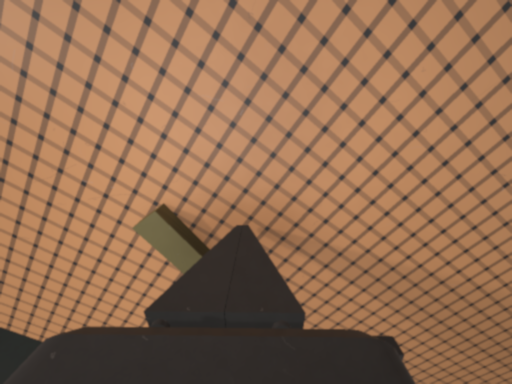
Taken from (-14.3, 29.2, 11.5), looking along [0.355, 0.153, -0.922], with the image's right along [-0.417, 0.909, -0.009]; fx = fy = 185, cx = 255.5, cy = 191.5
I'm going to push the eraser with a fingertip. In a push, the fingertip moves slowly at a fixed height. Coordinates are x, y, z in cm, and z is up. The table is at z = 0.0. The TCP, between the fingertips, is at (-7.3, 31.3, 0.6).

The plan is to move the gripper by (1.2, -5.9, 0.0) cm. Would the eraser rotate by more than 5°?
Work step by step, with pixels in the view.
The push goes from (242, 227) to (154, 209).
In the view, it goes mostly left.
The center of mass is at (177, 242).
The push's line passes above the center of mass.
Pushing left, above the center of mass, turns it counterclockwise.
Answer: Yes.

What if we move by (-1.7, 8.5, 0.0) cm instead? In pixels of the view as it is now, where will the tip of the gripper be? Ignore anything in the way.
(358, 251)

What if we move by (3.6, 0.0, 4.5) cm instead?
(210, 325)
